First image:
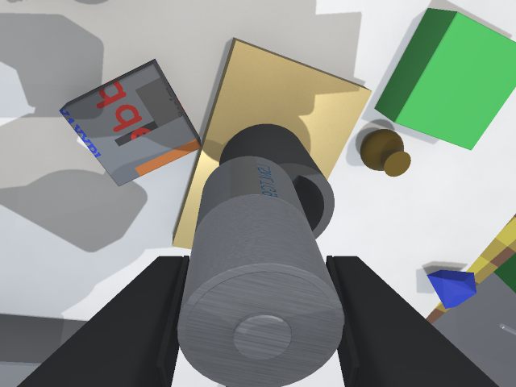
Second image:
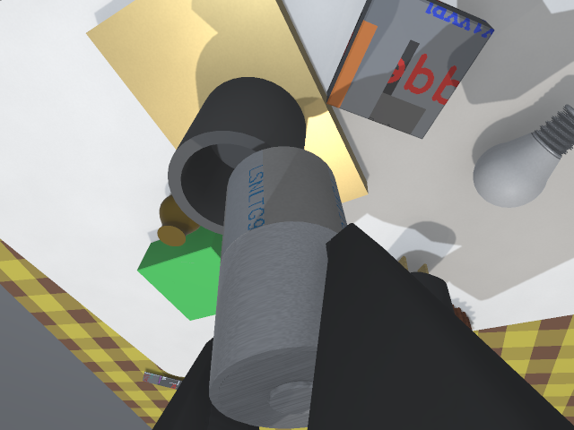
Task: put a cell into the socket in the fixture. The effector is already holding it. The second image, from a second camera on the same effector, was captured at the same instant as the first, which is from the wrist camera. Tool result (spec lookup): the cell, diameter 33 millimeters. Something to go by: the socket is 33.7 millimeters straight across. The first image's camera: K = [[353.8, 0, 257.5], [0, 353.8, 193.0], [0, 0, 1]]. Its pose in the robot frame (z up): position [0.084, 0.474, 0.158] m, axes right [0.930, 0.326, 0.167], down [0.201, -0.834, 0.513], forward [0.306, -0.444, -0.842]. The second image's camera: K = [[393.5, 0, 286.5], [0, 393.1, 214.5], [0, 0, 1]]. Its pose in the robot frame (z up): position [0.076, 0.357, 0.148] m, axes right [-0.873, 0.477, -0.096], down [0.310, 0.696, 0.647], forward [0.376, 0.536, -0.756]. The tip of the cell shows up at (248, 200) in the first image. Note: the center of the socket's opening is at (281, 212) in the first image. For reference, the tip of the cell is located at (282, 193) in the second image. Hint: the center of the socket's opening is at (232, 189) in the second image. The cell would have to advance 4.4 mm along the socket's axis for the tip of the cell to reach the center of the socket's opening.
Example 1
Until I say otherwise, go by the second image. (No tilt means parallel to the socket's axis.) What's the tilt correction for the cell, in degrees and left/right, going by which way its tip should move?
8.8° right
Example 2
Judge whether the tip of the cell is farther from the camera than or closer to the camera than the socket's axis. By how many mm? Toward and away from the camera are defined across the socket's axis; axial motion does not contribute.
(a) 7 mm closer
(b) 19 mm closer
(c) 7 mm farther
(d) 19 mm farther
a
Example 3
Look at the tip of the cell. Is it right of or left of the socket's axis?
right
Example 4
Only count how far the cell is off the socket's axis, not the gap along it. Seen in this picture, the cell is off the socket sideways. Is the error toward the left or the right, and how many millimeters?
Toward the right, 15 mm
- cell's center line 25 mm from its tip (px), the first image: (252, 237)
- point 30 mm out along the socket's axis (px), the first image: (303, 266)
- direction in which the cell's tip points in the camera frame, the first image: [-0.07, -0.41, 0.91]
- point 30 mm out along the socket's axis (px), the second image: (210, 258)
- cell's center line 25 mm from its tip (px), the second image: (287, 253)
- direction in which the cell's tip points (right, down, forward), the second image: [-0.06, -0.65, 0.75]
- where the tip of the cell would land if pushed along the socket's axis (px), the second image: (283, 184)
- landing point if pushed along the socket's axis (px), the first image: (247, 193)
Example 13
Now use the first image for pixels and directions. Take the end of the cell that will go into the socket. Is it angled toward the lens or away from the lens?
Away from the lens
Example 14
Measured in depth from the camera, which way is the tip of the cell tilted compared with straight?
Away from the camera
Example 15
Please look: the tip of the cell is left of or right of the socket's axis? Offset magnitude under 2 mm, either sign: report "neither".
left
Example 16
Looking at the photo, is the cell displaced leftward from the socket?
Yes
